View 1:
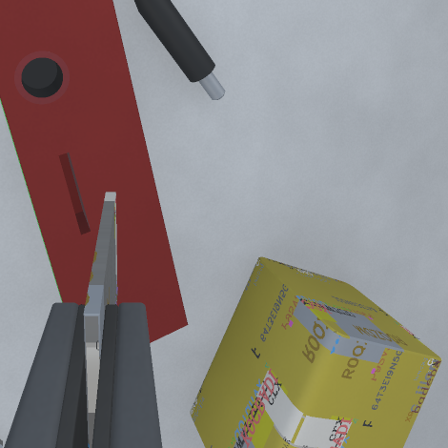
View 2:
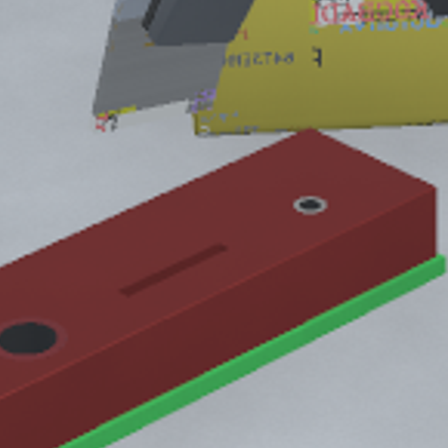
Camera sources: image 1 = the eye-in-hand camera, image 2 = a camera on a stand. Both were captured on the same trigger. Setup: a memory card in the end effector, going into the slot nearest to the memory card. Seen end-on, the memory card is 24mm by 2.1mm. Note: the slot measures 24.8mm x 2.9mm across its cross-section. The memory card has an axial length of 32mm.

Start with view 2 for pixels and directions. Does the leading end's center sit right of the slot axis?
No
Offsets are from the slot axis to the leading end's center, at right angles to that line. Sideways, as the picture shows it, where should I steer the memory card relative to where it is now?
Further right
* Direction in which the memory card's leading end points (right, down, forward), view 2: [-0.14, 0.76, 0.63]
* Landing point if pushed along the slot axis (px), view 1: (85, 186)
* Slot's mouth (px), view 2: (174, 269)
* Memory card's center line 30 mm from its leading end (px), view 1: (95, 377)
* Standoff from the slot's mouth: 30.4 mm
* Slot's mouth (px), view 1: (75, 194)
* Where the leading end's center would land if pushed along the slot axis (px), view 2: (156, 264)
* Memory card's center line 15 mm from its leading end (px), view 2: (165, 55)
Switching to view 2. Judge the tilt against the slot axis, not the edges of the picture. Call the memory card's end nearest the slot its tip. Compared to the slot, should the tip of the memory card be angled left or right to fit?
Right.
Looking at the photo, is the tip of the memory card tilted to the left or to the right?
To the left.
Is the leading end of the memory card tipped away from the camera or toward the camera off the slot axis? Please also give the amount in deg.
Away, 15 degrees
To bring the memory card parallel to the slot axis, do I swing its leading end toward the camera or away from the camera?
Toward
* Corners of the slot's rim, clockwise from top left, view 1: (58, 155), (68, 152), (90, 231), (81, 235)
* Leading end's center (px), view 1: (111, 243)
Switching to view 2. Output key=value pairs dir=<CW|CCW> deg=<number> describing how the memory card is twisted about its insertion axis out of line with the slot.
dir=CW deg=12
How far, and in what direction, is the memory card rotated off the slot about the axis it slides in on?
12 degrees clockwise
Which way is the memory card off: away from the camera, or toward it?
away
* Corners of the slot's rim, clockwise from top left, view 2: (117, 291), (219, 242), (229, 248), (127, 297)
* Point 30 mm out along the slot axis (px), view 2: (168, 124)
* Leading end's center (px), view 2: (150, 118)
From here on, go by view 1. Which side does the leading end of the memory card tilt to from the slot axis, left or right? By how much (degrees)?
Right, 18 degrees
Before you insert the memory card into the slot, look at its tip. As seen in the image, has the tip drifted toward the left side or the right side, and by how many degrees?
The right side, 18 degrees
